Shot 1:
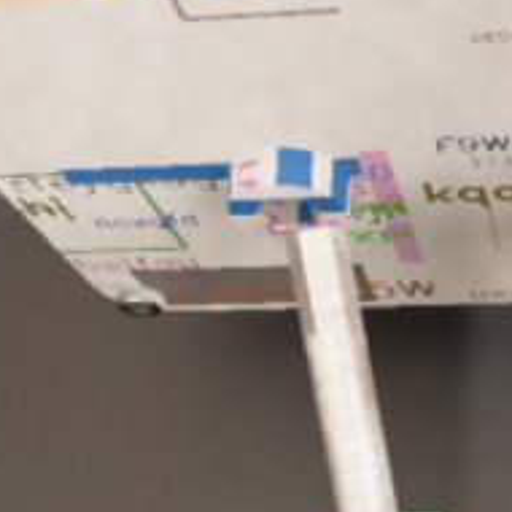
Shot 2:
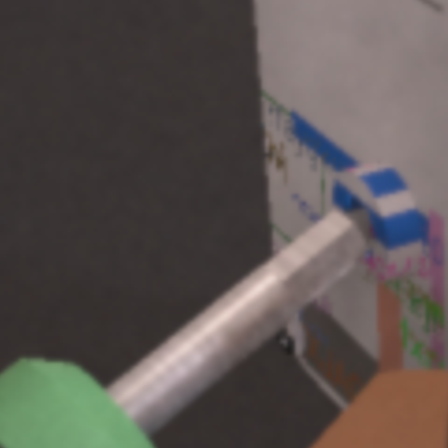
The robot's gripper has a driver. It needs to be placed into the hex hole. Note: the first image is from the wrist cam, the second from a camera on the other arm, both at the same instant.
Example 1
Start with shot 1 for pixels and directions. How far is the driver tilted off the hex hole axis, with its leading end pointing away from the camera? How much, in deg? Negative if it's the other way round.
-17
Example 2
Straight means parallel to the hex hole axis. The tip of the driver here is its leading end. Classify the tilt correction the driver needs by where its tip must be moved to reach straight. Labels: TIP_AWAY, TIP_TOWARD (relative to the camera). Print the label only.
TIP_AWAY
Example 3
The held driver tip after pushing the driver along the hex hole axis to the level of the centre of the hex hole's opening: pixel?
[315, 206]
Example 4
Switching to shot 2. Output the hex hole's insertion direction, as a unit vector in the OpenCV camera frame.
[0.81, -0.28, 0.52]
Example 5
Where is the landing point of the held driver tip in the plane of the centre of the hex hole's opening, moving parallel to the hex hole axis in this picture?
[373, 225]
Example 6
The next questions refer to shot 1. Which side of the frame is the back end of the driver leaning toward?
Right
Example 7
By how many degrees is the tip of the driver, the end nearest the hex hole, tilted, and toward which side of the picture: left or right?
14° to the left
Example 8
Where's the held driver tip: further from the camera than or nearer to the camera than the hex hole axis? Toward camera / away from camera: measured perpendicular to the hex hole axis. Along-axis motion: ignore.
Nearer
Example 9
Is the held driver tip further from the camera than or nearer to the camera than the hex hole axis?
Nearer
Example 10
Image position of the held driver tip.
[314, 230]
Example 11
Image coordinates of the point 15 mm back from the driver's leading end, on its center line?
[343, 382]
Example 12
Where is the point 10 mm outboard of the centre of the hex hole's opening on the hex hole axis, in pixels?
[284, 310]
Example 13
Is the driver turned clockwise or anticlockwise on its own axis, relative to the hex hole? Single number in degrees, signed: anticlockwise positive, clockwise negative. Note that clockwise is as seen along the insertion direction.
-9
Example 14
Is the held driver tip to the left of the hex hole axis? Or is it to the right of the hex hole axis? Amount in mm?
3 mm right
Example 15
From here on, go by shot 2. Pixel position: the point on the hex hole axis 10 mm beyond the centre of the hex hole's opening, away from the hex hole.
[272, 251]
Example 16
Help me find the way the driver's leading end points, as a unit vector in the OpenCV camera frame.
[0.67, -0.62, 0.42]
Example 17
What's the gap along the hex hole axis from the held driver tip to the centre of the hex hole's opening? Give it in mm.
2 mm
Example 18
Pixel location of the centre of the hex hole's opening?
[359, 227]
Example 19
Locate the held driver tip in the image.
[352, 231]
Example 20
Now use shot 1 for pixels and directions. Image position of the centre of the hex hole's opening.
[289, 214]
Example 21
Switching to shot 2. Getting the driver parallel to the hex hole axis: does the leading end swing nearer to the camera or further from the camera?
Further
